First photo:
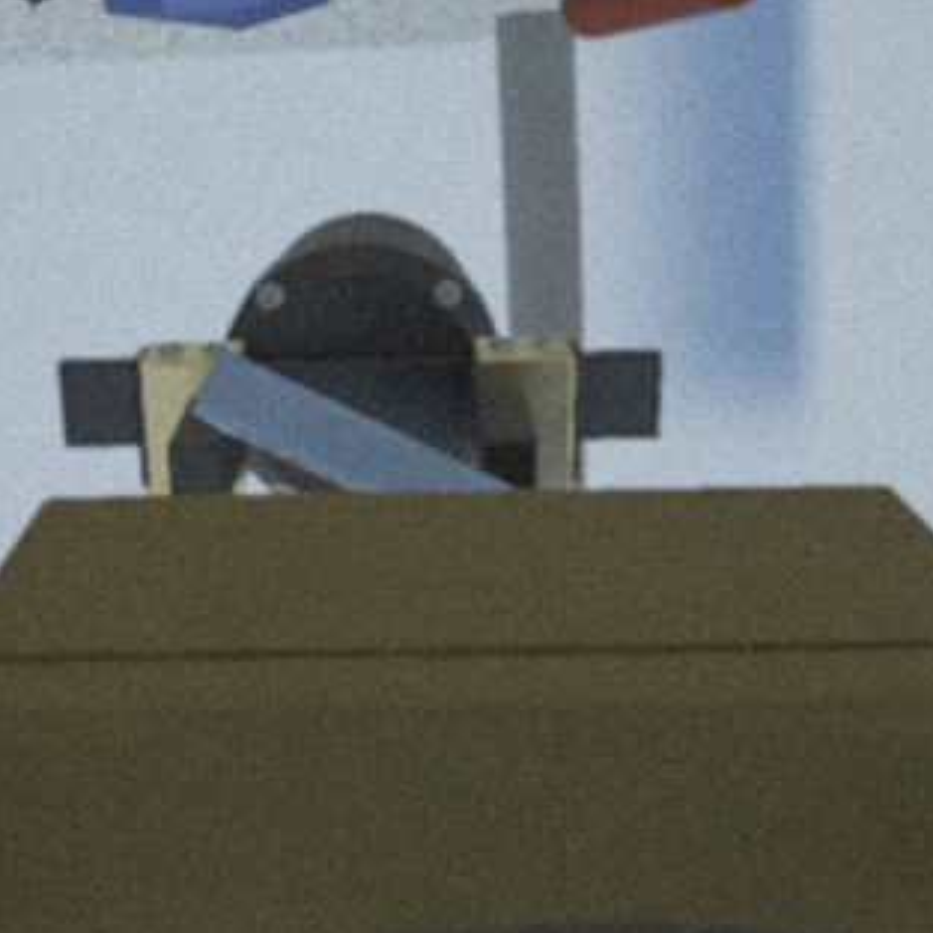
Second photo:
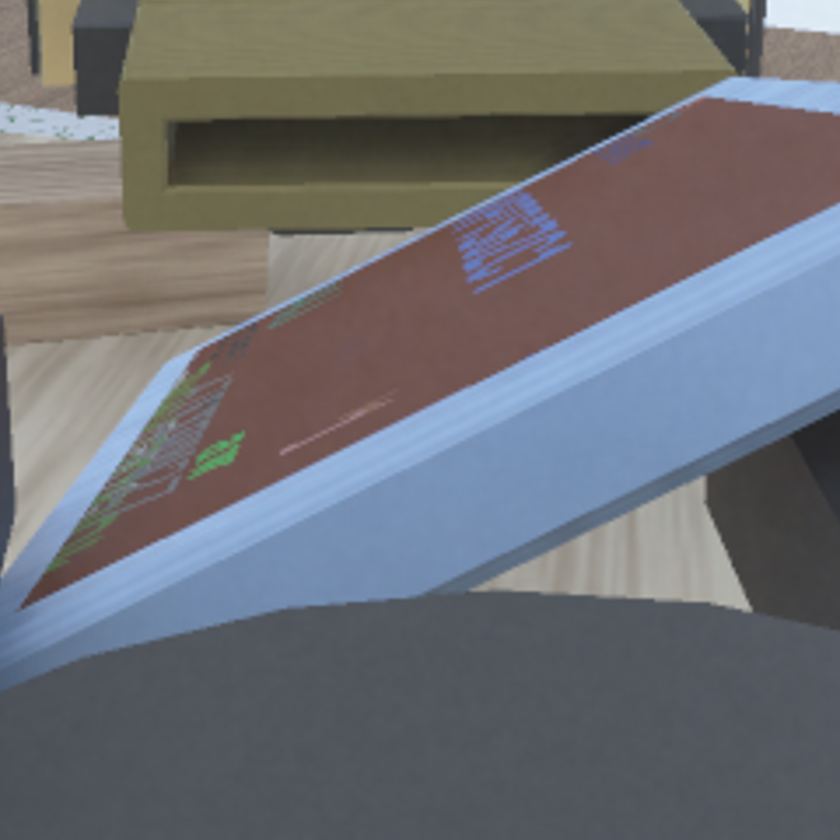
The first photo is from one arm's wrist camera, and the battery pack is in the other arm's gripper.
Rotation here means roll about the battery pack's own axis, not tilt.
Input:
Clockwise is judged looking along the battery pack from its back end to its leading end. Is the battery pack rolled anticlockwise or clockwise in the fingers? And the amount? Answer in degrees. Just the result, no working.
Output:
26° anticlockwise

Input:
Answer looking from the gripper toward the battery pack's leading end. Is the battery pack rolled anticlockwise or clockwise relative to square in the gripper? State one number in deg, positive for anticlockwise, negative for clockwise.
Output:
26

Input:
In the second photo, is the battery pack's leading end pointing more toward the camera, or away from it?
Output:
Away
